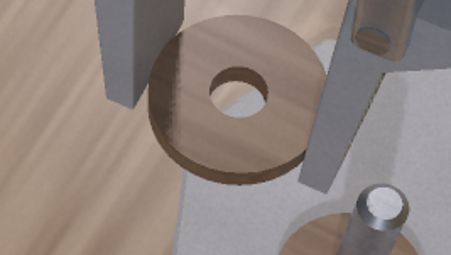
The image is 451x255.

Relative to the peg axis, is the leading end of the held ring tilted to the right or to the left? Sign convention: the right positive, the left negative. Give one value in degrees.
0.0
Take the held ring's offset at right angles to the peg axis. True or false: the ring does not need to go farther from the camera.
True
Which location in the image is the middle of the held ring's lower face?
[236, 106]
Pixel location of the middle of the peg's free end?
[384, 203]
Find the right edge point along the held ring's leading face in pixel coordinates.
[323, 128]
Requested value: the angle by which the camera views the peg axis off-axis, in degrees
27.7°
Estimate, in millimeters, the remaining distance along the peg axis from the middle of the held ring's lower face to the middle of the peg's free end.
8 mm
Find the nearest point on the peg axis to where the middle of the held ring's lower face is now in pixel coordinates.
[394, 180]
